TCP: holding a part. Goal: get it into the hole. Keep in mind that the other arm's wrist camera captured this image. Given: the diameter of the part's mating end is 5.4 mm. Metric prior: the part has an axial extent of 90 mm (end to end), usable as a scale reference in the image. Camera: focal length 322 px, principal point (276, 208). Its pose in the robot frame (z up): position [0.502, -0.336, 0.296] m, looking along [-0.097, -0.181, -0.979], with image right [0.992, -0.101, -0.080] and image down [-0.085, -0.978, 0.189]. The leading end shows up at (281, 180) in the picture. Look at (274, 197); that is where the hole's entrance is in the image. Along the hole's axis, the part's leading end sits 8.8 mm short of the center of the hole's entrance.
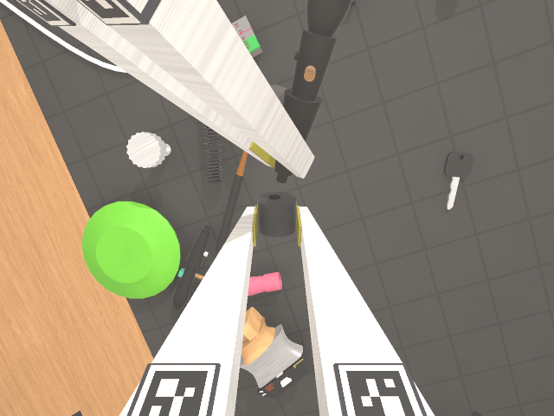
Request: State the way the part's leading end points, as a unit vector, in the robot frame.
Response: [-0.34, -0.86, -0.37]

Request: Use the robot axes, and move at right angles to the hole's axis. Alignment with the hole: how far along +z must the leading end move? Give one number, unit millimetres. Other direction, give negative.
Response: -0.4

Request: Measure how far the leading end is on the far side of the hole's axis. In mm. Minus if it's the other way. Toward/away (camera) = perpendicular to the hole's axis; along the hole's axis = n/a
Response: -0.7

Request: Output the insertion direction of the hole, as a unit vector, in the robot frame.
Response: [-0.12, -0.96, -0.24]

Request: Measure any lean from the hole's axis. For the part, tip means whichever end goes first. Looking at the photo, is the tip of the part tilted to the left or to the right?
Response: To the left.

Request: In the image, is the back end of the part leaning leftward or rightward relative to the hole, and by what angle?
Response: Rightward, 13°

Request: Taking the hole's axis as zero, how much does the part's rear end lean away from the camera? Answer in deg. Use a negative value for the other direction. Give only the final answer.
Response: -10

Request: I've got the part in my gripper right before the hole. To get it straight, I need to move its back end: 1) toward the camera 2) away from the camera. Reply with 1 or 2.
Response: 2

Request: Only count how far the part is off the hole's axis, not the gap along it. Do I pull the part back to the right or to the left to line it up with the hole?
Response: left

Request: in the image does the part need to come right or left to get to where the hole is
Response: left
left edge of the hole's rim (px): (268, 197)
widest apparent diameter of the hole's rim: 13 px
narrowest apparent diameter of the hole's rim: 5 px
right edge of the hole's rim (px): (281, 197)
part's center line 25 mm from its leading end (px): (294, 129)
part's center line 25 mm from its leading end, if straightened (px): (281, 125)
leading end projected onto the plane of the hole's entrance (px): (281, 197)
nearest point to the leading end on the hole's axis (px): (274, 179)
